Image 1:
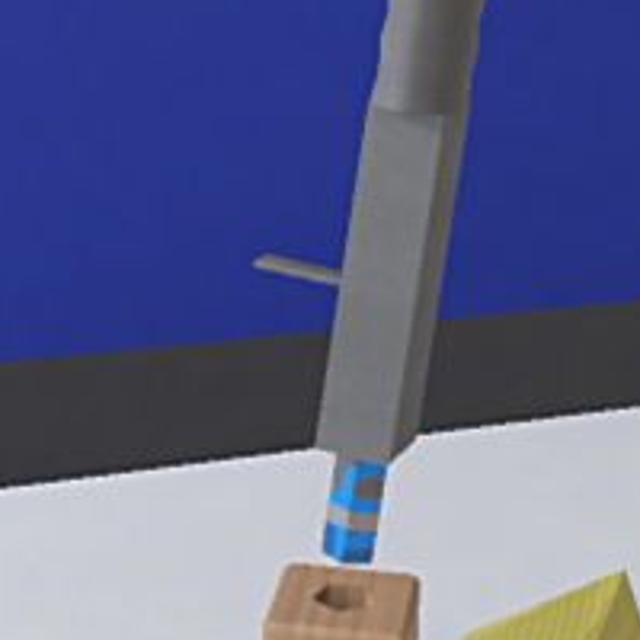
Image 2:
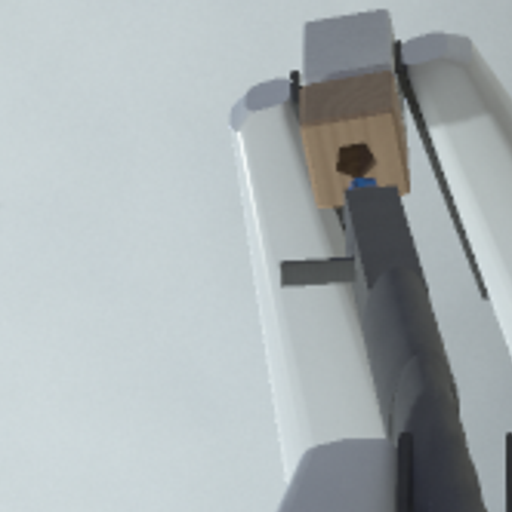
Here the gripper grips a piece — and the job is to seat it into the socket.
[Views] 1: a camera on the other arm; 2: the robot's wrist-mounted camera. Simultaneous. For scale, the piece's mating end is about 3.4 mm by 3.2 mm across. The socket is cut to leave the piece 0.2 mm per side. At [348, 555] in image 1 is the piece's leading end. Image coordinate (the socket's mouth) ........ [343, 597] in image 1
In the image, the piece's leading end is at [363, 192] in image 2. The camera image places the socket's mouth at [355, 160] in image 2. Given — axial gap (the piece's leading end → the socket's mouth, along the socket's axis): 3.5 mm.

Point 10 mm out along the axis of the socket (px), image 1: [349, 446]
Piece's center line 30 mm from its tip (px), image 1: [424, 80]
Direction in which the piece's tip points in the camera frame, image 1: [-0.15, 0.98, 0.10]
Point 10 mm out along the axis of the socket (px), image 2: [356, 214]
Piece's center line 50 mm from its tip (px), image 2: [434, 461]
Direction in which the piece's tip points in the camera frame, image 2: [-0.11, -0.16, 0.98]
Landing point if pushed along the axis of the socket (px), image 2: [362, 173]
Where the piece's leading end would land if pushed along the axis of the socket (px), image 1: [346, 608]
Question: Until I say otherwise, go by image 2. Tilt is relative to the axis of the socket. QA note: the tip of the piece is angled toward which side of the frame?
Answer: Left
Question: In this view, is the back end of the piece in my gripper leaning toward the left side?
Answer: No
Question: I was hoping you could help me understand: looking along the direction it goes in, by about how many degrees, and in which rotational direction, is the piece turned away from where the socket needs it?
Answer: 9.2° clockwise
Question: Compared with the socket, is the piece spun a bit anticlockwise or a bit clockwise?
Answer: clockwise
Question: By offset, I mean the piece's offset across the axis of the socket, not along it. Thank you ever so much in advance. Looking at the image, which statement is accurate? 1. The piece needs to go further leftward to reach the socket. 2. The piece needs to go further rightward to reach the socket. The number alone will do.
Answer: 1
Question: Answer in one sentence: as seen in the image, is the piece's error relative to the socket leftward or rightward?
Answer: Its error is rightward.
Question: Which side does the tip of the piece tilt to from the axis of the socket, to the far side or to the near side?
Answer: Far side
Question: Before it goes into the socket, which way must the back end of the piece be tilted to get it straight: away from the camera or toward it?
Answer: The back end must be tilted 7.1° away from the camera.
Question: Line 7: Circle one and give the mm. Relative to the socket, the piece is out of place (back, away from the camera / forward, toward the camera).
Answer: Back, away from the camera, 1 mm
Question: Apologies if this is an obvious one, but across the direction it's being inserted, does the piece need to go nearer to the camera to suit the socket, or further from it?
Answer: nearer
